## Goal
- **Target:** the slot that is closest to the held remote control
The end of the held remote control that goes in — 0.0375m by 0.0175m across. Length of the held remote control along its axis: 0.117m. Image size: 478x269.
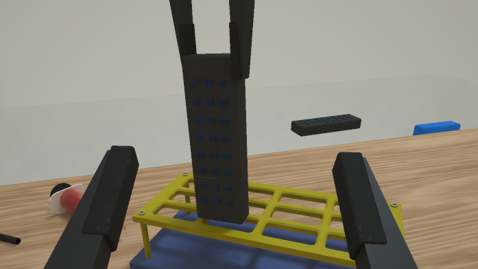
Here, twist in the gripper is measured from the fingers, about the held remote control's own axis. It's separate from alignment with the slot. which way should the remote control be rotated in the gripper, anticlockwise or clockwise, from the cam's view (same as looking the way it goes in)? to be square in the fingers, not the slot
clockwise

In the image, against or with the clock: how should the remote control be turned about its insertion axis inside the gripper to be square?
with the clock

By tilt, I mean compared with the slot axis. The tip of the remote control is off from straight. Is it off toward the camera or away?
toward

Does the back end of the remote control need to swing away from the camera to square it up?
No
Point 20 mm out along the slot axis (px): x=230, y=197
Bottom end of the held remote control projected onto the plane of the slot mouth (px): x=223, y=217

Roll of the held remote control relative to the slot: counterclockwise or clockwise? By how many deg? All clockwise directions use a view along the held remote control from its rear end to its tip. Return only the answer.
0°

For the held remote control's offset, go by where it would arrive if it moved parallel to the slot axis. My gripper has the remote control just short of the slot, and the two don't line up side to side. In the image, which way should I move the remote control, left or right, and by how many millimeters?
Right, 5.6 mm

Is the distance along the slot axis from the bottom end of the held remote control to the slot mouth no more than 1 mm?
Yes

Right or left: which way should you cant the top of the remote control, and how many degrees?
Right, 2 degrees

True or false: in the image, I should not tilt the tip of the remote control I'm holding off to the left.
False
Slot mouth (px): x=230, y=221
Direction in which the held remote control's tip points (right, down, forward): [0.05, 0.89, 0.44]
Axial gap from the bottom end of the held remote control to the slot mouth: 0.9 mm
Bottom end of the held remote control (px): x=223, y=216
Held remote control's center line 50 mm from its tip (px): x=219, y=155

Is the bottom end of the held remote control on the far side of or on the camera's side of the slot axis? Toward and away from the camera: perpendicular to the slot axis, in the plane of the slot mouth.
Far side

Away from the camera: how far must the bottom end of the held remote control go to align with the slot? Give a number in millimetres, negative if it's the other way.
-6.0
